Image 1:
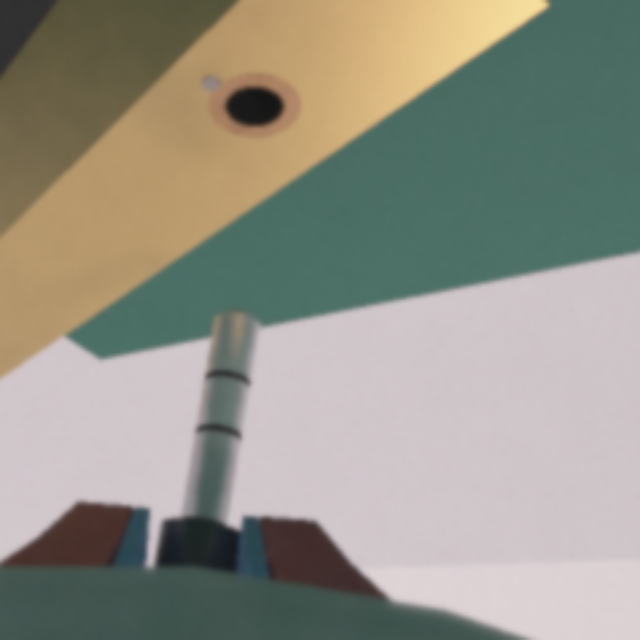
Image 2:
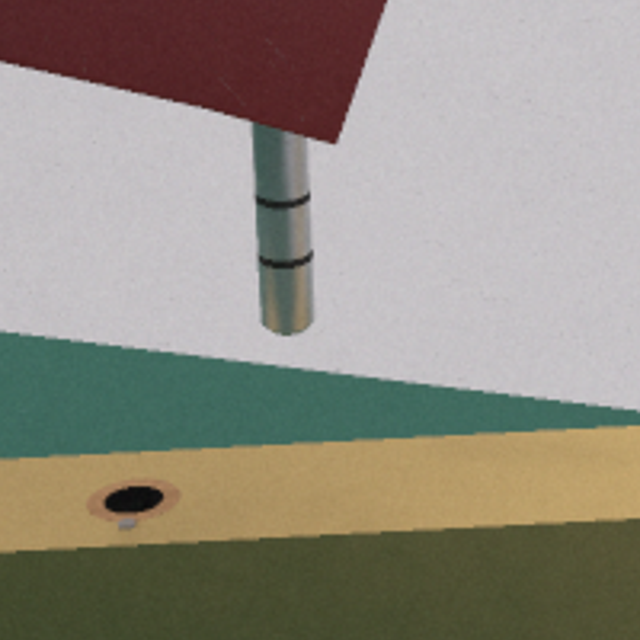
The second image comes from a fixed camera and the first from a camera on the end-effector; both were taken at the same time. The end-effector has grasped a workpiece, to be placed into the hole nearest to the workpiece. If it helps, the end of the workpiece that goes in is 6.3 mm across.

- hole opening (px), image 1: (254, 106)
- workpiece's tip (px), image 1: (238, 317)
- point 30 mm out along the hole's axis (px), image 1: (232, 356)
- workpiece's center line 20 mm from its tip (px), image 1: (214, 457)
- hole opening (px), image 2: (133, 500)
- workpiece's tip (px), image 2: (288, 326)
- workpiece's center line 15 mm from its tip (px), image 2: (283, 209)
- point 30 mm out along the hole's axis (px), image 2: (107, 254)
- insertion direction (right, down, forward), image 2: [0.05, 0.95, 0.31]
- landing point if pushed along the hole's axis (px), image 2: (298, 439)
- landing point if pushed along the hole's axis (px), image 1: (247, 217)
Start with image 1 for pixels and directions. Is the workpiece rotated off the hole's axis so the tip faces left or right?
right
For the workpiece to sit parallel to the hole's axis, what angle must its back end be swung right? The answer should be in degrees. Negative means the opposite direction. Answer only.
4
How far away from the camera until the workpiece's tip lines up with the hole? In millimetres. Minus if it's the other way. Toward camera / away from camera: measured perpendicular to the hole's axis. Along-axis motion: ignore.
-22
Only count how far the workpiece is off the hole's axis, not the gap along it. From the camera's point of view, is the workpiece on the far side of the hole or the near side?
The far side
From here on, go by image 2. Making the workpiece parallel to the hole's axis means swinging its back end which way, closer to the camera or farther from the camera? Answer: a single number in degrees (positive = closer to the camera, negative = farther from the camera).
-4
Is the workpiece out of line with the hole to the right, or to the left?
right
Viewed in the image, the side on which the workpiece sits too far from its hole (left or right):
Right
